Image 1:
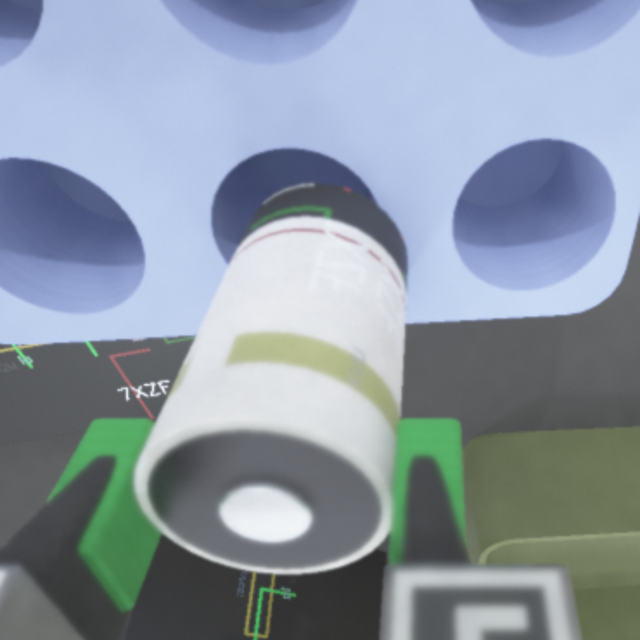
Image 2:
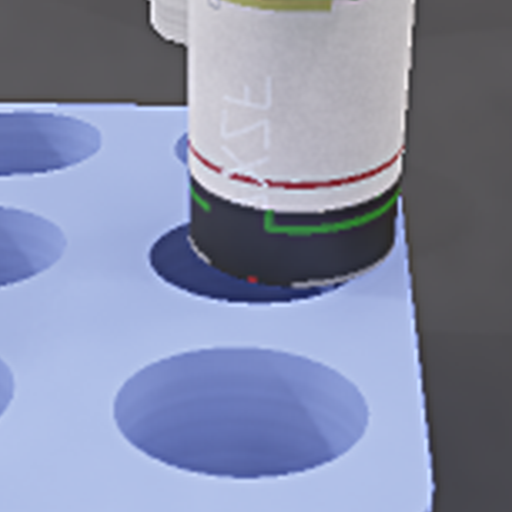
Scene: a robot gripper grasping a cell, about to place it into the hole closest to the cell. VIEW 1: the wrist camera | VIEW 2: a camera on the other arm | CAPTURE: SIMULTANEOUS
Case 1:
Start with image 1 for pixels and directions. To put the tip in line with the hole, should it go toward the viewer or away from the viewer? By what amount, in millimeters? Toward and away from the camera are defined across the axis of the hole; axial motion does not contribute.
toward, 4.5 mm

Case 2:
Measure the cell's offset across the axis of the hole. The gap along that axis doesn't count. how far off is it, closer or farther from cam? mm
farther, 4.5 mm

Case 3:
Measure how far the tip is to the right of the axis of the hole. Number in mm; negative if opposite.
6.1

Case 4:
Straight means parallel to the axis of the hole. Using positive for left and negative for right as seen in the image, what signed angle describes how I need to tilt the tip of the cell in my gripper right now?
5.0°

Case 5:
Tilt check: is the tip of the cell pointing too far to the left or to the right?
right

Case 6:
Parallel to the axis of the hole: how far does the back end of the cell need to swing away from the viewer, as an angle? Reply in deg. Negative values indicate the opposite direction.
-1.2
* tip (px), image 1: [327, 260]
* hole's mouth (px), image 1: [299, 232]
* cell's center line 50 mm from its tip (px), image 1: [282, 444]
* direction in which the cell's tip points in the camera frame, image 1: [0.00, -0.67, 0.74]
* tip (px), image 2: [291, 235]
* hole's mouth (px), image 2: [254, 255]
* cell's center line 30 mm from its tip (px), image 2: [297, 64]
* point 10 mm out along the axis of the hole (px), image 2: [255, 198]
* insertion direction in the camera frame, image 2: [0.03, 0.89, 0.45]
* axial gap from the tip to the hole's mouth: 1.5 mm
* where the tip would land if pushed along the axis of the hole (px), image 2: [291, 244]
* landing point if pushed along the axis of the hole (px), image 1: [327, 256]
